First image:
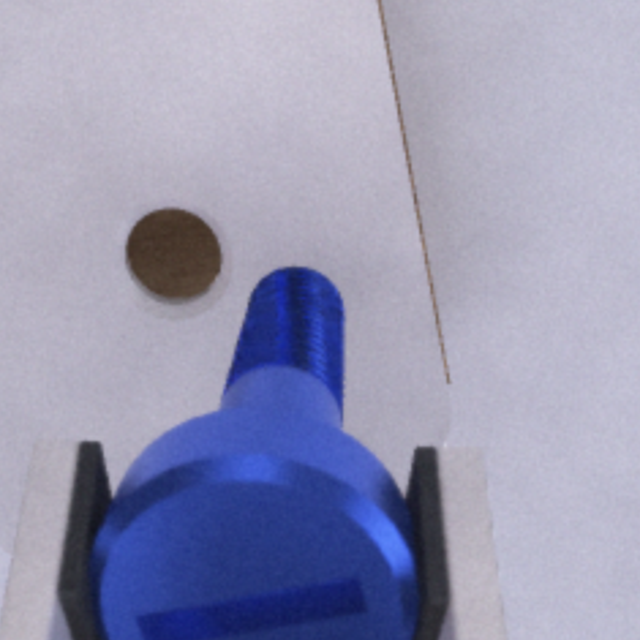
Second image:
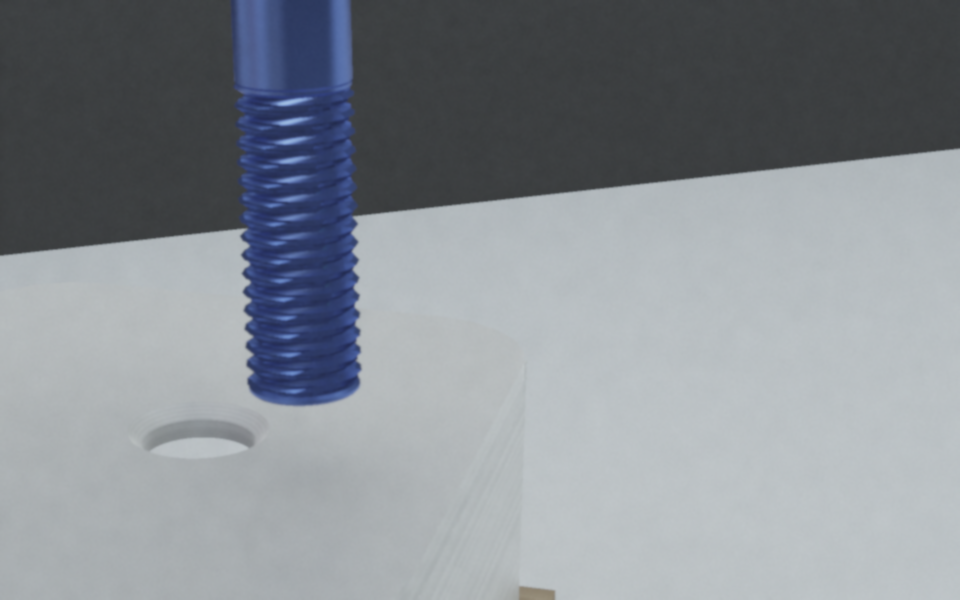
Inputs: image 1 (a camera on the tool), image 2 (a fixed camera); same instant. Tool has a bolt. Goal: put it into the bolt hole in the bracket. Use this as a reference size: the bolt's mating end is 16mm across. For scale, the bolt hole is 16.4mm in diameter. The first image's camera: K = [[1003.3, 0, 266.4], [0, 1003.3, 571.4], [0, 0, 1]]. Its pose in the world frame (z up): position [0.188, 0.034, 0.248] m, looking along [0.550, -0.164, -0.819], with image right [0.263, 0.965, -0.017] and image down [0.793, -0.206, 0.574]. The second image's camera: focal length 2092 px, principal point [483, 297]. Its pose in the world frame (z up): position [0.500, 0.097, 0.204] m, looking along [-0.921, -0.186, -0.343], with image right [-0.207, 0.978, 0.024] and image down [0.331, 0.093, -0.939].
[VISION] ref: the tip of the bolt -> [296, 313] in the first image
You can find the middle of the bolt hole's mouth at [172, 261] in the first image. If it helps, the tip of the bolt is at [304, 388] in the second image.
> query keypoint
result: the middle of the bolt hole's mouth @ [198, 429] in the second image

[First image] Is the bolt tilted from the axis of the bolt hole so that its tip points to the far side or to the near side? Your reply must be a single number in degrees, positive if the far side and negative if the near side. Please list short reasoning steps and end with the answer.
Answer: Tip at [296, 313]
50 mm back along its center line: [274, 451]
If it were straight, that would be at [299, 466]
The difference has a component of 10.6 px to the near side
At about 7.5 px/mm, that's 10.6 / 7.5 = 1.4 mm
Its back end leans asin(1.4 / 50) = 2° that way, so its tip points to the far side
Answer: +2
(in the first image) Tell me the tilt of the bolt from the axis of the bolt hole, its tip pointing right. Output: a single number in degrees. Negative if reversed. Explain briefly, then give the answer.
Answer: Tip at [296, 313]
50 mm back along its center line: [274, 451]
If it were straight, that would be at [299, 466]
The difference has a component of 26.6 px left
At about 8.43 px/mm, that's 26.6 / 8.43 = 3.2 mm
Its back end leans asin(3.2 / 50) = 4° that way, so its tip points right
Answer: +4
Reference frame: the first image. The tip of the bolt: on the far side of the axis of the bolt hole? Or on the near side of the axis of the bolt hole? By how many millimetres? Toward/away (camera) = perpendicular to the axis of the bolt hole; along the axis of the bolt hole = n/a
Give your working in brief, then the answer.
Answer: The first image: tip at [296, 313], bolt hole at [172, 261]
The second image: tip at [304, 388], bolt hole at [198, 429]
Let g be the gap along the axis, d the offset away from the first image's camera, and s the offset to the right in the first image
s ≈ 21.2 mm
In the first image it looks 1.3 mm out along the axis: 0.32 g + 0.93 d - 0.18 s = 1.3
In the second image it looks 5.1 mm out along the axis: 0.92 g - 0.29 d - 0.28 s = 5.1
Solving: g = 12.4 mm, d = 1.2 mm
Answer: far side, 1.2 mm
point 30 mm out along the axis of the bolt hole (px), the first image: [152, 328]
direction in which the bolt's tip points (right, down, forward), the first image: [0.08, -0.54, 0.84]
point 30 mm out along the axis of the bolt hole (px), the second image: [193, 232]
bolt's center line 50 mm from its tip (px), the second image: [291, 25]
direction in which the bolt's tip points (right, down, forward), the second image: [0.01, 0.96, 0.29]
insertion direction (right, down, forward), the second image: [-0.02, 0.94, 0.34]
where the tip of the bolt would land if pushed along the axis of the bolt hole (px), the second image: [305, 470]
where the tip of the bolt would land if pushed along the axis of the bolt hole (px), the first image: [295, 287]
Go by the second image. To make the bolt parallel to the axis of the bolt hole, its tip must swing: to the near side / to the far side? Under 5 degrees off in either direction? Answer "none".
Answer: none
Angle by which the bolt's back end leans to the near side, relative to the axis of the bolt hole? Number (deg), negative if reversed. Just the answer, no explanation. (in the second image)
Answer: -4
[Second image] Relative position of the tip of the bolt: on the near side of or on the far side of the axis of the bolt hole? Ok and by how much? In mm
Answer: near side, 15.0 mm
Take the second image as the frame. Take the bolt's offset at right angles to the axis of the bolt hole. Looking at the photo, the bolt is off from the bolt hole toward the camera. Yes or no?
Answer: Yes
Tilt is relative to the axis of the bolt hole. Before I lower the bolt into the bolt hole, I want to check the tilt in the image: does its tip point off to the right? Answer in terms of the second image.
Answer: Yes
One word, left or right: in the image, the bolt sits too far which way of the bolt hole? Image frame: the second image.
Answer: right
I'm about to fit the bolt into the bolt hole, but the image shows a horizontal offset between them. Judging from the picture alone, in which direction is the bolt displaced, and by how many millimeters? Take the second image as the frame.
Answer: Right, 15.0 mm.
